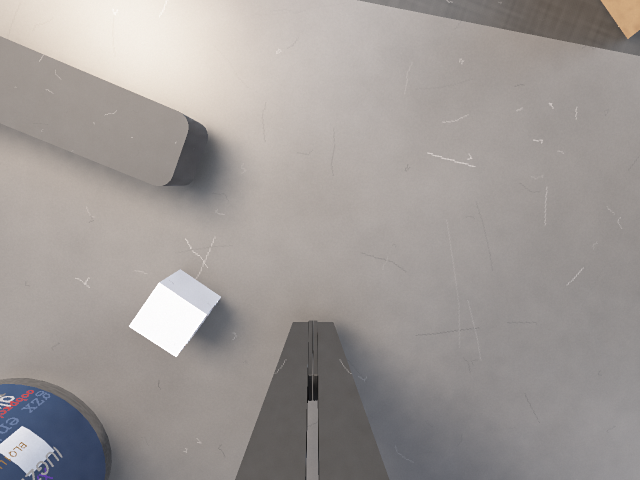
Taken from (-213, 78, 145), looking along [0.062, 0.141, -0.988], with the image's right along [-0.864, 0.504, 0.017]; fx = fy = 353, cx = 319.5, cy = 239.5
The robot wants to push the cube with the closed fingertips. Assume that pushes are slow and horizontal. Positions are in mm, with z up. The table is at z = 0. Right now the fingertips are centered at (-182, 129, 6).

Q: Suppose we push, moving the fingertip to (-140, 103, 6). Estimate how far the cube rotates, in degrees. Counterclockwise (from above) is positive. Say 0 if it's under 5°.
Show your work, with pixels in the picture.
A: The push goes from (313, 332) to (191, 331).
In the picture, it goes mostly left.
The center of mass is at (178, 310). Projected to the push's height, it's at (182, 307).
The push's line passes below the center of mass.
Pushing left, below the center of mass, turns it clockwise.
Answer: -34
